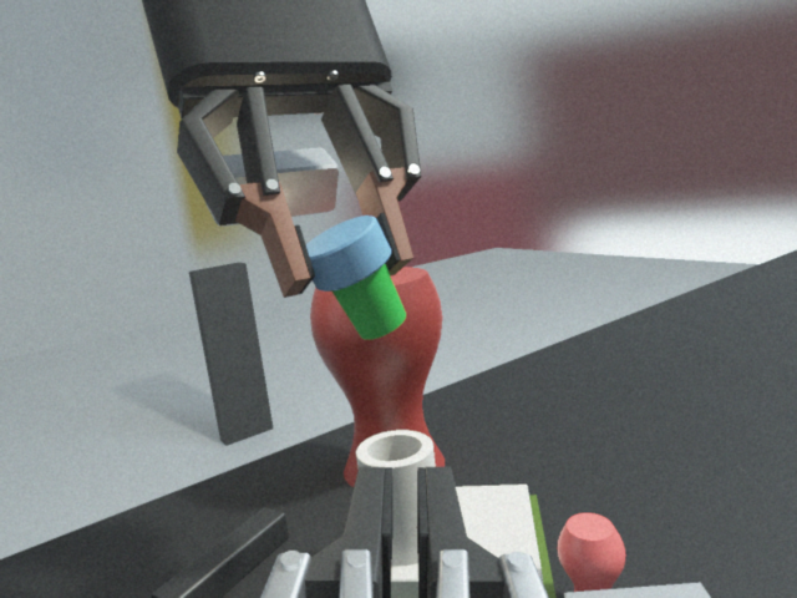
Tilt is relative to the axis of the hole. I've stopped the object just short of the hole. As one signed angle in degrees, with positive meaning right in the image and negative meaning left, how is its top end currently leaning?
-19°
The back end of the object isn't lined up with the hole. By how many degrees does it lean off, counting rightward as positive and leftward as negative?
-19°
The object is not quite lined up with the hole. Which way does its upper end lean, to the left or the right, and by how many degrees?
To the left, 19°
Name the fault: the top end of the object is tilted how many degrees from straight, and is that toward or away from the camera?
11 degrees toward the camera
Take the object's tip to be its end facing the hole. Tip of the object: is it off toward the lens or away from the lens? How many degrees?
Away from the lens, 11°
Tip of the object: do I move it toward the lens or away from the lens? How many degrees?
Toward the lens, 11°
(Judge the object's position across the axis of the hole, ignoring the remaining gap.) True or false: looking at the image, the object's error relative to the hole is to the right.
True
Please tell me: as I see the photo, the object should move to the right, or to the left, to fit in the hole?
To the left
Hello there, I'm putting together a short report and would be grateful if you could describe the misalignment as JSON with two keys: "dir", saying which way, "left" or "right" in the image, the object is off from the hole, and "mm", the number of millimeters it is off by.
{"dir": "right", "mm": 1}
